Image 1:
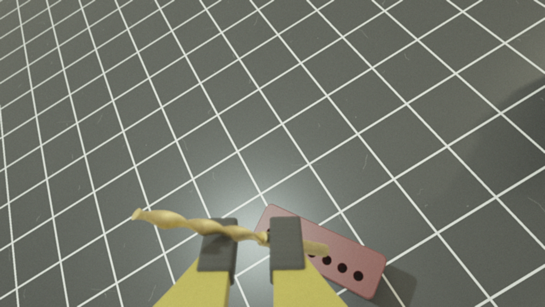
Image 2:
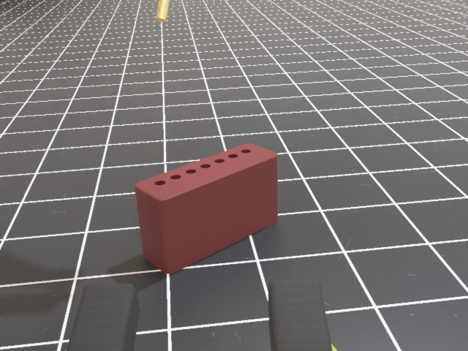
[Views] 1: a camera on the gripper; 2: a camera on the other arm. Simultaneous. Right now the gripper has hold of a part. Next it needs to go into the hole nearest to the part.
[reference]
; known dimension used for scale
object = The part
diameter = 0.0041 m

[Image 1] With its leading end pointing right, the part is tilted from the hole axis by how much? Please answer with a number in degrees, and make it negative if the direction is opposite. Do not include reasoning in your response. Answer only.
+31
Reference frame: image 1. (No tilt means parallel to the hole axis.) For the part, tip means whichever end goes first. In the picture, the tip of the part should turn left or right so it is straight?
left
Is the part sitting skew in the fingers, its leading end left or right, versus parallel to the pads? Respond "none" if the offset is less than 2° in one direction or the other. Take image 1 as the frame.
Right
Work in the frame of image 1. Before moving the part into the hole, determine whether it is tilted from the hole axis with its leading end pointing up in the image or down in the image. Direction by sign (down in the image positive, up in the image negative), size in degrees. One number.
+1
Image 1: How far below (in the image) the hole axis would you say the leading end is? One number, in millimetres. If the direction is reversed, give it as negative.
+1
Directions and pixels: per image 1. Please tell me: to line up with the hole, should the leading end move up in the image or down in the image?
Up
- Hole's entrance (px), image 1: (342,267)
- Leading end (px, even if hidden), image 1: (325,250)
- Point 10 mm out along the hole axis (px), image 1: (340,266)
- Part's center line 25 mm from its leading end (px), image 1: (270,240)
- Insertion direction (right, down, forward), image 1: [0.26, 0.40, 0.88]
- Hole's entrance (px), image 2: (175,176)
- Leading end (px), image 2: (160,20)
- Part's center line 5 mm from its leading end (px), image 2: (162,9)
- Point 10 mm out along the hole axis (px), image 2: (173,156)
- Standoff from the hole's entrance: 70 mm
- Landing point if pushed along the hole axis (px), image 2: (174,176)
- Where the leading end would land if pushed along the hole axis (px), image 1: (341,269)
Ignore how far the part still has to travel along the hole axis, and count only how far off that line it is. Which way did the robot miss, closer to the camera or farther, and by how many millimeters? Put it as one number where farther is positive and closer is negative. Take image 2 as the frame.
+1 mm
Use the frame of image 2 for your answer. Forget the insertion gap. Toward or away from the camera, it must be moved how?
Toward the camera
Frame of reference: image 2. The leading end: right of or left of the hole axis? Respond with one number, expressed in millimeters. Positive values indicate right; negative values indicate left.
0
